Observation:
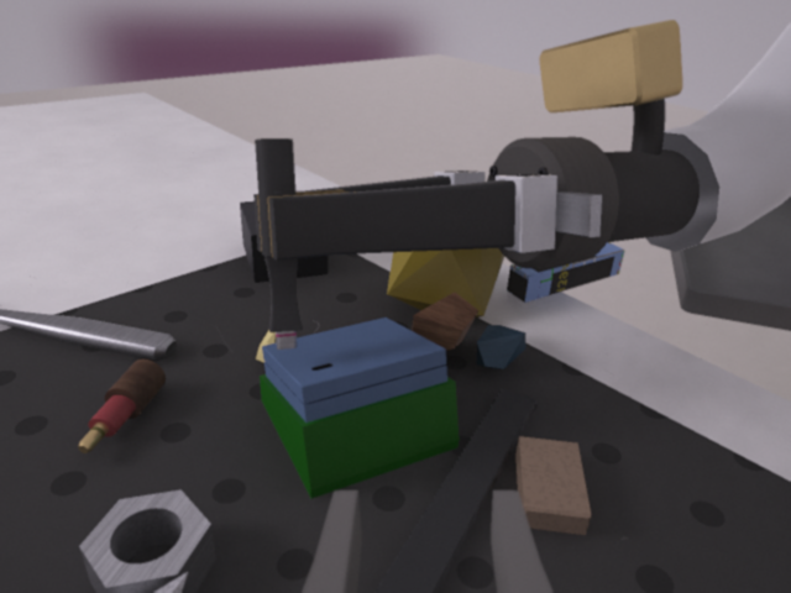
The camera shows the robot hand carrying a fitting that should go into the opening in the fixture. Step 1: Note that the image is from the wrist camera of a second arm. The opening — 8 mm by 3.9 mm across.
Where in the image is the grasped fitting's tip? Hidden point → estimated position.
[287, 348]
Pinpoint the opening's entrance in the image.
[322, 367]
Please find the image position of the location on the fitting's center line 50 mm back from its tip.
[278, 211]
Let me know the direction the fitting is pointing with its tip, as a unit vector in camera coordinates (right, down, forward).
[0.04, 0.99, 0.13]
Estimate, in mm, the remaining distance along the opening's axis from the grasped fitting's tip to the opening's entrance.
7.7 mm
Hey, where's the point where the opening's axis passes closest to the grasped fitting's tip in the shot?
[319, 347]
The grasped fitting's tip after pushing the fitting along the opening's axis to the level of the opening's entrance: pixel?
[289, 367]
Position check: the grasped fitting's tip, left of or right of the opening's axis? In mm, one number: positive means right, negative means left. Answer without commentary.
-11.8
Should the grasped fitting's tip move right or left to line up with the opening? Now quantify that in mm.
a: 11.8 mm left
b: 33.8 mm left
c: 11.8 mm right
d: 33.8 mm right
c
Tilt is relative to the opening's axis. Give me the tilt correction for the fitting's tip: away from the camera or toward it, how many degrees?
Away from the camera, 8°
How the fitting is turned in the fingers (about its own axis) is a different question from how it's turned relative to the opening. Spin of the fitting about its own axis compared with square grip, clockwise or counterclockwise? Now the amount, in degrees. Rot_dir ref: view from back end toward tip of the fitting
Can't tell exactly from this view: probably between 29° clockwise and 0°. I'd look again from closer, or from another side.
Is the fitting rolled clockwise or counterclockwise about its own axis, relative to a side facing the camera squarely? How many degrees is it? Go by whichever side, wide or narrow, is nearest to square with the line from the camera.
Can't tell exactly from this view: probably between 4° clockwise and 24° counterclockwise. A closer look or another angle would help.
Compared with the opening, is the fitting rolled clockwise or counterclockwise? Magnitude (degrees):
Can't tell exactly from this view: probably between 23° clockwise and 6° counterclockwise. I'd look again from closer, or from another side.
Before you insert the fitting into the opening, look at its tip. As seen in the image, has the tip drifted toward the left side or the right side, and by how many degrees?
The left side, 4 degrees
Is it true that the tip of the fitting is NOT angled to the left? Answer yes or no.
no
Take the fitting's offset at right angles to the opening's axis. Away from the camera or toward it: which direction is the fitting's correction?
Toward the camera.
